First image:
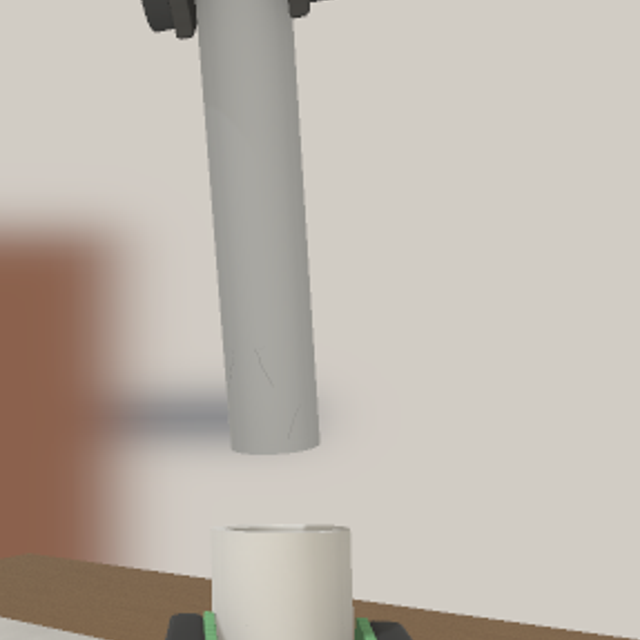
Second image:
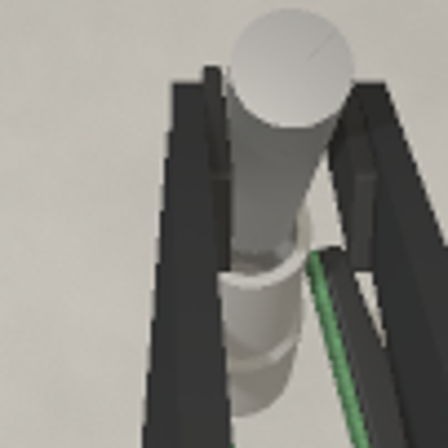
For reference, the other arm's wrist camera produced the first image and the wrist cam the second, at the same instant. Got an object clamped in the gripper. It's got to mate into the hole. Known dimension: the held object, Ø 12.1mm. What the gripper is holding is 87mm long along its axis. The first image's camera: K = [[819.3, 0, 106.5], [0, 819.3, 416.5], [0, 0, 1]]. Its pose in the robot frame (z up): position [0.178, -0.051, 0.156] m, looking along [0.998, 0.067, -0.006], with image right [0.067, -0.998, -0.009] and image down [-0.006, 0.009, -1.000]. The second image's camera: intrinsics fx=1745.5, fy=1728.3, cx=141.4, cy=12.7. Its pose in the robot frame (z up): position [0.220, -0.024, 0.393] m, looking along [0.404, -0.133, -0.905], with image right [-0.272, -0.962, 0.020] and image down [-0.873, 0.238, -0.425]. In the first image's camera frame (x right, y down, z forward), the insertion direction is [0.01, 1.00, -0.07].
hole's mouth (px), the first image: x=279, y=528
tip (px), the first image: x=275, y=445
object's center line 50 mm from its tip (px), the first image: x=248, y=68
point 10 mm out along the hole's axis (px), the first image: x=277, y=456
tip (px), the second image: x=253, y=212
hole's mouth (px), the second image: x=249, y=228
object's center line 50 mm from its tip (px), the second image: x=271, y=144
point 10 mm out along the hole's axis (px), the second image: x=252, y=202
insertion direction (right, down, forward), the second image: [0.01, 0.49, 0.87]
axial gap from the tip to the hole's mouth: 11.5 mm
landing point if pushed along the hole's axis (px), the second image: x=250, y=241
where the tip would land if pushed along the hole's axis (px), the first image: x=277, y=529
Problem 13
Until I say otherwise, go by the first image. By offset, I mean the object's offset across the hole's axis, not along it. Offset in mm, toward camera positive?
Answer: 2.2 mm
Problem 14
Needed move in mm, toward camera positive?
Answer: -2.2 mm
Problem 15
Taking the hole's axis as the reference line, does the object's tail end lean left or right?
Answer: left
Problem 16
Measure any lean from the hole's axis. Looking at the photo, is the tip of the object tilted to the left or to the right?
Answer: To the right.
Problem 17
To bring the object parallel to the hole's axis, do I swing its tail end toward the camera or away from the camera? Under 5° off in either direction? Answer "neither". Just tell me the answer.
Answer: away
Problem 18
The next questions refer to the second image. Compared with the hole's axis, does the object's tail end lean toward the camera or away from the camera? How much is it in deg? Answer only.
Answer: toward, 13°
